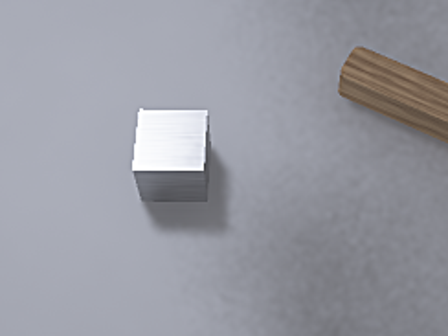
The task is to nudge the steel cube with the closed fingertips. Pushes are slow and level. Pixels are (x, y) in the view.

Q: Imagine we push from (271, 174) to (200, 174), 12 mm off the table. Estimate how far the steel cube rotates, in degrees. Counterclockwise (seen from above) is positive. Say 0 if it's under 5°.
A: -10
